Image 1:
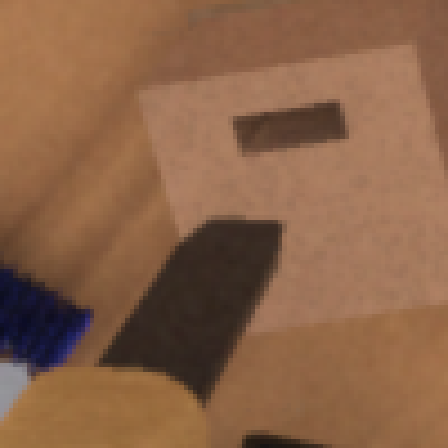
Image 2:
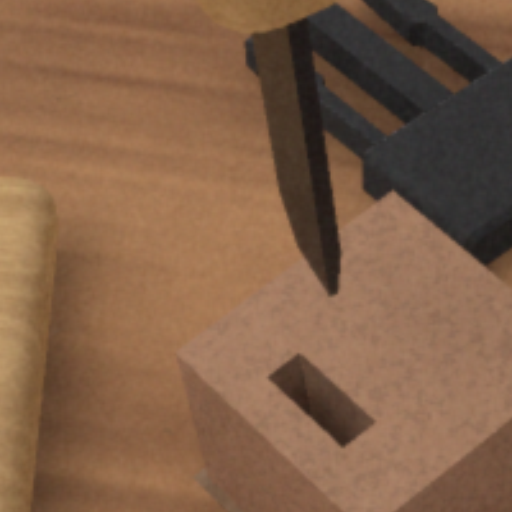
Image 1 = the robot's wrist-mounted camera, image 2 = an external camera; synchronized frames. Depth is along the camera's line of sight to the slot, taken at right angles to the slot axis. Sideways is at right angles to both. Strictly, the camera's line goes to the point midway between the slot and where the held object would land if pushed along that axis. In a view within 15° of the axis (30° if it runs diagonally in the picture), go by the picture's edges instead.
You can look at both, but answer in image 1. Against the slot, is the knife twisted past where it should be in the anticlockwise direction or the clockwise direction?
clockwise

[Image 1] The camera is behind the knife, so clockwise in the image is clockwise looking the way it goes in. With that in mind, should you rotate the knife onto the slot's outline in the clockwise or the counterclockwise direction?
Rotate it in the counterclockwise direction.

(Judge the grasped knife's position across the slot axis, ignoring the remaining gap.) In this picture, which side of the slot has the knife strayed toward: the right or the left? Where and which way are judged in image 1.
It has strayed toward the right.

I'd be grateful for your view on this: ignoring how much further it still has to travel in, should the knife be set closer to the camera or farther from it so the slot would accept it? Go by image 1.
closer
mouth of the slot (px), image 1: (290, 128)
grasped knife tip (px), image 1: (248, 222)
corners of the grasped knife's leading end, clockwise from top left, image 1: (212, 216), (283, 221), (283, 229), (212, 224)
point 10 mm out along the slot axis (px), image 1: (270, 161)
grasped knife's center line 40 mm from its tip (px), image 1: (129, 419)
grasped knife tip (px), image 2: (317, 269)
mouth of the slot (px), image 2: (321, 399)
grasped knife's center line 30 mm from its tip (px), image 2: (285, 71)
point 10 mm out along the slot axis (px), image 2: (311, 347)
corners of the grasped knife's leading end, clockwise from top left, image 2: (297, 246), (305, 242), (338, 293), (329, 297)
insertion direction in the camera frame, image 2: [0.13, 0.53, 0.83]
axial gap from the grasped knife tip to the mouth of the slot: 21.6 mm
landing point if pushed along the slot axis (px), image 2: (337, 388)
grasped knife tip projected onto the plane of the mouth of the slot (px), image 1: (293, 145)
